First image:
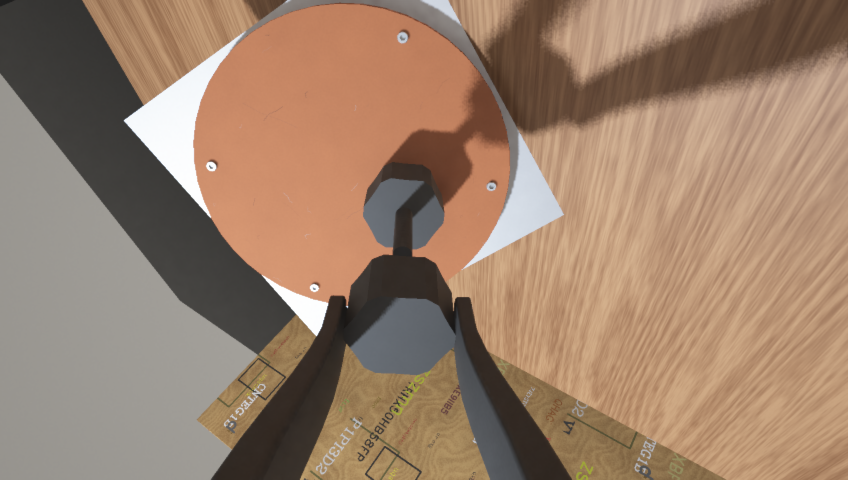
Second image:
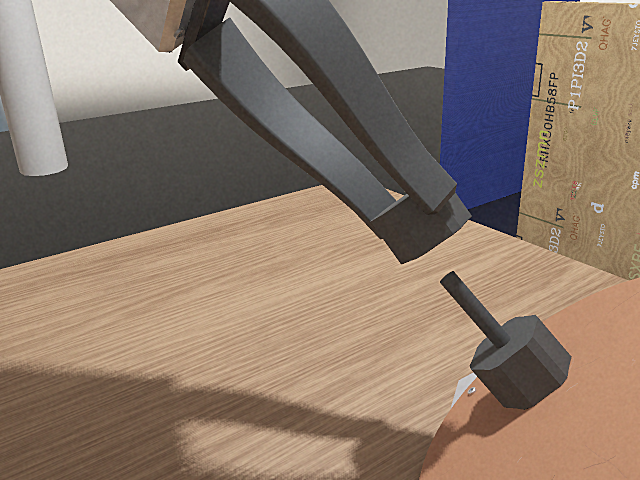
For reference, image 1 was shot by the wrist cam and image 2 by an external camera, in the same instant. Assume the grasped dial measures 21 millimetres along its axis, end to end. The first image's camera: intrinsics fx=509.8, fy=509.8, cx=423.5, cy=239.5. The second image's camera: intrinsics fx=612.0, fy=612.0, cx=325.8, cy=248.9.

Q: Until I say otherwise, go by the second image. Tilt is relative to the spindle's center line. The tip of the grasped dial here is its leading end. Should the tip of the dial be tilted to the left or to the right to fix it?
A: The tip should be tilted to the right.
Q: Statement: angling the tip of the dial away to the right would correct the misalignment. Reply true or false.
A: true
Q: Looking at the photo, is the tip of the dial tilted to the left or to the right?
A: To the left.
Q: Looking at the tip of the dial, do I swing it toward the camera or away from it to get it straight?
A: Away
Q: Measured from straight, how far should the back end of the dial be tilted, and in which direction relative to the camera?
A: 3.3°, toward the camera
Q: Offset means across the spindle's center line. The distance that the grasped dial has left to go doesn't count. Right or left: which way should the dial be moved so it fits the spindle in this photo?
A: left
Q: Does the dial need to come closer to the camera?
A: Yes.
